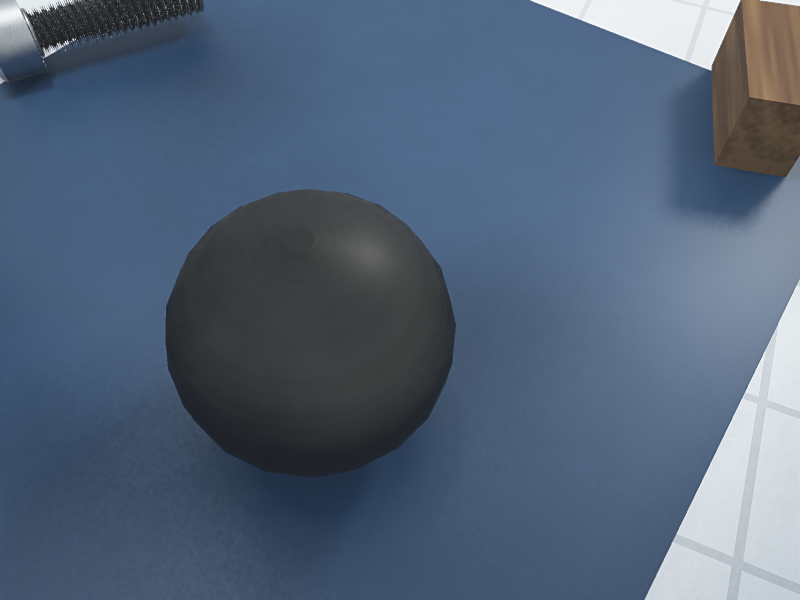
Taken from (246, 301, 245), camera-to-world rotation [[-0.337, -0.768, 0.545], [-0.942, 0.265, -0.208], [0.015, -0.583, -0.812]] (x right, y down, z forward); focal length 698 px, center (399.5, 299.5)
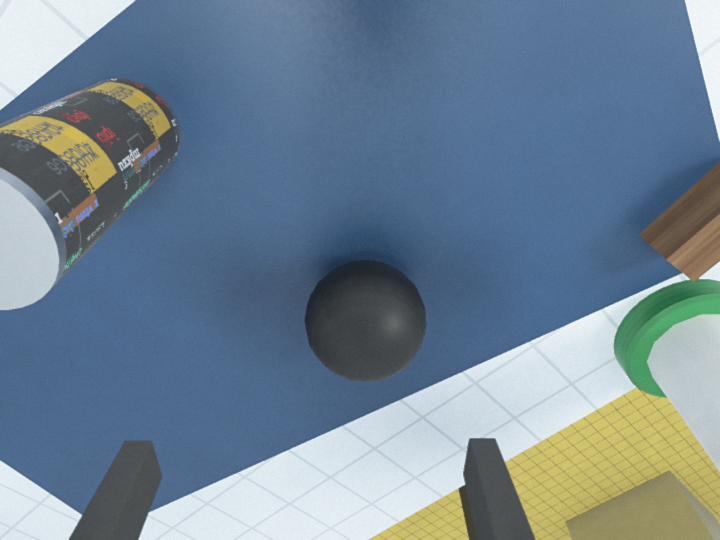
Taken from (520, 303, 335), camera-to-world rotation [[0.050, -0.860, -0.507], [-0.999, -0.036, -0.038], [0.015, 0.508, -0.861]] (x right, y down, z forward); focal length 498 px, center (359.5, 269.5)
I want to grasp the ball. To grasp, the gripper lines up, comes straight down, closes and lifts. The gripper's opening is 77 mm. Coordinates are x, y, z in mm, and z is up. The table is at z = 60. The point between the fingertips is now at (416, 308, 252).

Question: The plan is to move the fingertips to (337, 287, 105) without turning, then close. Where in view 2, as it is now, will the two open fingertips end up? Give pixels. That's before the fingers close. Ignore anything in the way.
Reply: (299, 339) and (430, 339)

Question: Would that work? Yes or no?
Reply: Yes

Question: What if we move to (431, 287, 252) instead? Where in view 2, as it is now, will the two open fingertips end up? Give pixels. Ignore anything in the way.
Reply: (237, 419) and (562, 417)

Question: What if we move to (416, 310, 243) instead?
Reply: (160, 430) and (450, 428)

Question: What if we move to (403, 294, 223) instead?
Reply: (239, 410) and (484, 408)

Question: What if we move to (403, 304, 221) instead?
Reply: (211, 405) and (454, 404)

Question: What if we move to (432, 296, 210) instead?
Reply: (235, 310) and (486, 309)

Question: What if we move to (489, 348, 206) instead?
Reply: (13, 110) and (320, 111)
